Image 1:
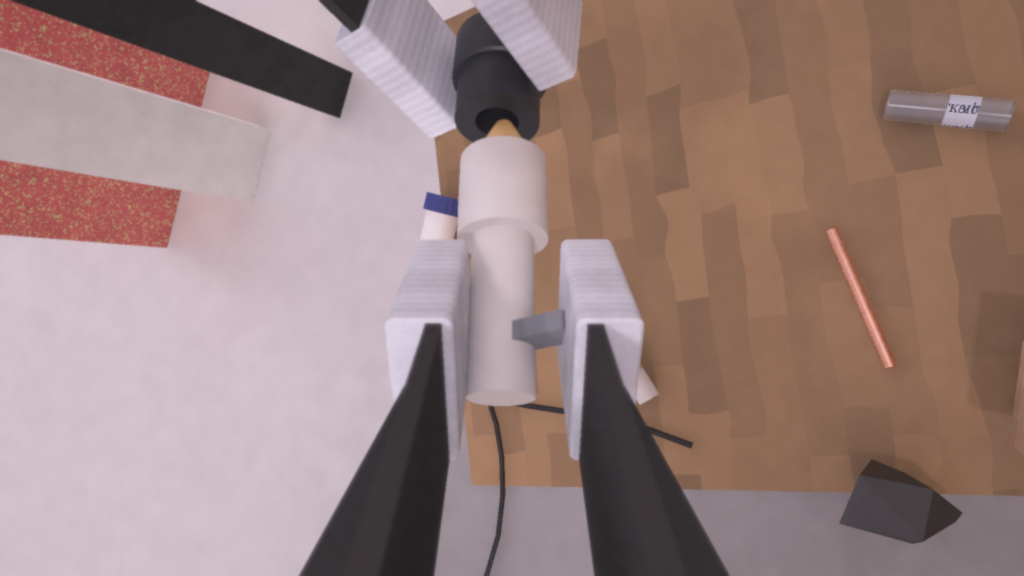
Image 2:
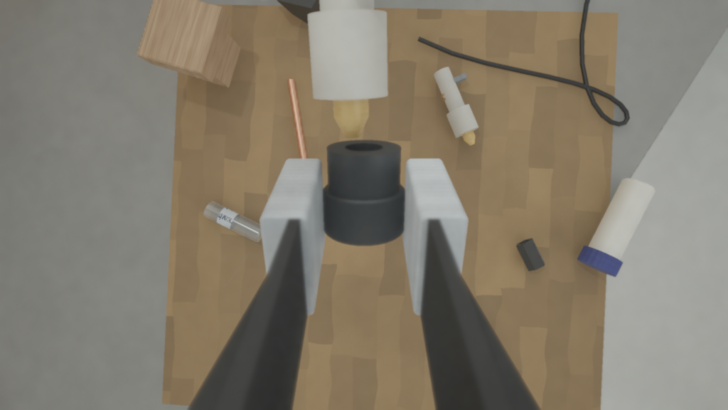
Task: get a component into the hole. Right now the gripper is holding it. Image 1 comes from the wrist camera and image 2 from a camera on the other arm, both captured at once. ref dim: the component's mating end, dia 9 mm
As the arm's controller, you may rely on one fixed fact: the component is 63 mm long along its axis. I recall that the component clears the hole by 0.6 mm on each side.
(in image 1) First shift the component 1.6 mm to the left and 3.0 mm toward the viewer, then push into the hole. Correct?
No. That move goes the wrong way. Tilt the component's back end 2° to the left, pivoting on its tip. Shift the component 1.6 mm to the left and 3.0 mm away from the viewer. Then slide it straight in.
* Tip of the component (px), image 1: [503, 124]
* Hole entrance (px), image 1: [497, 122]
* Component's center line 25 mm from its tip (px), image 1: [502, 220]
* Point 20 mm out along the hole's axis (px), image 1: [492, 195]
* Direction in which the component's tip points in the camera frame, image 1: [0.00, -0.92, 0.40]
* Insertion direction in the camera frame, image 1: [0.04, -0.92, 0.40]
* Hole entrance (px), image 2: [363, 147]
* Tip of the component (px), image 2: [352, 137]
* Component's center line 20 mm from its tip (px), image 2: [348, 56]
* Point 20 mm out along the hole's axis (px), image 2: [363, 68]
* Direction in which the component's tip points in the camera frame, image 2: [0.03, 0.95, 0.32]
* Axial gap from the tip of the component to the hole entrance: 2.9 mm
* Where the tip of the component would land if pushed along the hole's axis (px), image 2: [352, 148]
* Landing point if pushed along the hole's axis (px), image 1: [504, 114]
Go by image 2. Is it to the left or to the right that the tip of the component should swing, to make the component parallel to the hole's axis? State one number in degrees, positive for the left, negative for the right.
+2
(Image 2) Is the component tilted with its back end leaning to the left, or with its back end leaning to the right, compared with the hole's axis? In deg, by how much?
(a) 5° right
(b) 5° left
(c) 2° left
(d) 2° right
c
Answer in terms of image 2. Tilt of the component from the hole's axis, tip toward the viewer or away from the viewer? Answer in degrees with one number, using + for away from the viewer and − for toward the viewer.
-1
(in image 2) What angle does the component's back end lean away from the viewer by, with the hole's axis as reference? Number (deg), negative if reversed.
+1
